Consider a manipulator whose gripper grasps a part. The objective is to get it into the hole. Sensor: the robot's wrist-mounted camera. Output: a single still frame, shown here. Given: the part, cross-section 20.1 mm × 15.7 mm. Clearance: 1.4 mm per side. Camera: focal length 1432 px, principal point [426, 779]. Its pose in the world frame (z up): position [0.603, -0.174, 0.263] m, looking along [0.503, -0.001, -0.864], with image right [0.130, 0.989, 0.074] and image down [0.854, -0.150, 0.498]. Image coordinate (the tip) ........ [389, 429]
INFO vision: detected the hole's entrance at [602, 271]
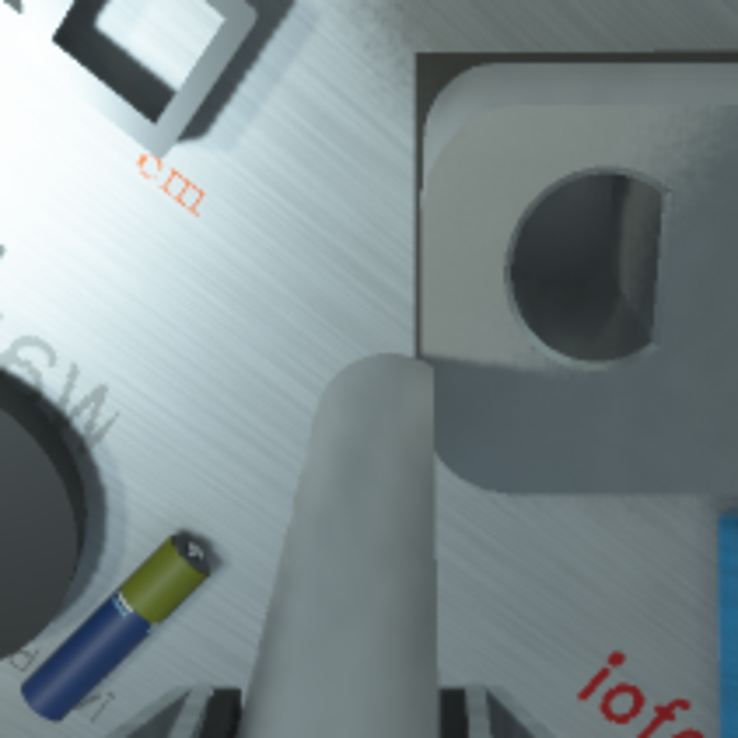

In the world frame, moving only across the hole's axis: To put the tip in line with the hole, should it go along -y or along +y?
+y
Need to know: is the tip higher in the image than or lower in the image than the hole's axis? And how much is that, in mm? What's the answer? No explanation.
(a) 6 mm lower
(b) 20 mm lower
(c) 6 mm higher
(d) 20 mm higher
b
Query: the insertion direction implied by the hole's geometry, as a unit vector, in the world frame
[0.01, 0.07, -1.00]
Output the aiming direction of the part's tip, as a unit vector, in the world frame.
[0.01, 0.07, -1.00]
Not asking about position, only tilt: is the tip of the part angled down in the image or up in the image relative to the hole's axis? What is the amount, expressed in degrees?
0°
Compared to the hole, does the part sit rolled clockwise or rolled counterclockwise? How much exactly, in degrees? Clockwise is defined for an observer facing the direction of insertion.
0°
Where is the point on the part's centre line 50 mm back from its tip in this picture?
[378, 570]
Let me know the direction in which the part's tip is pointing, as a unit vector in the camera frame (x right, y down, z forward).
[0.00, -0.50, 0.87]
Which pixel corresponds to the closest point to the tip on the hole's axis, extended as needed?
[603, 274]
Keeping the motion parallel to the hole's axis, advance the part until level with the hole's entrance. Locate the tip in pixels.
[390, 426]
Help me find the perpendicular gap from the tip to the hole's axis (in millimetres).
33 mm
